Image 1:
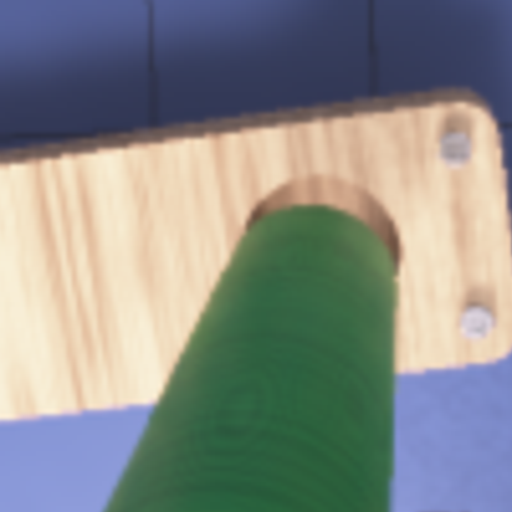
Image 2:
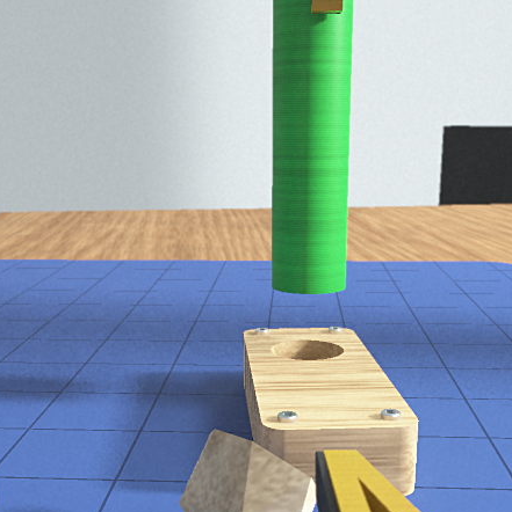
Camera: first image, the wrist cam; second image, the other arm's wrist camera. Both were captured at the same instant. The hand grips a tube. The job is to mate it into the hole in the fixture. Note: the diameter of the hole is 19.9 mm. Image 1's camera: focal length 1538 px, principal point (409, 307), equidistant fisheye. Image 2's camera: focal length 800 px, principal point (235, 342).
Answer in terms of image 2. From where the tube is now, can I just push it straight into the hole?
Yes. It's lined up and straight, so guide it straight in.
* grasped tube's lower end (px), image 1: (310, 290)
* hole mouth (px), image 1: (320, 255)
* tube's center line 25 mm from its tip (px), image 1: (294, 354)
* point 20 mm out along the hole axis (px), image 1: (308, 295)
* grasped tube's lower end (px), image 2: (308, 286)
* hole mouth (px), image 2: (307, 349)
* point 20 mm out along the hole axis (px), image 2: (308, 277)
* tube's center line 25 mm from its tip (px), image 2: (309, 191)
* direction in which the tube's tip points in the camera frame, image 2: [0.01, 0.97, 0.26]
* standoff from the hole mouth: 17.5 mm
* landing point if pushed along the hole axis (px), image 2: (307, 349)
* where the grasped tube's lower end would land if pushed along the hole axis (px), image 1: (320, 255)
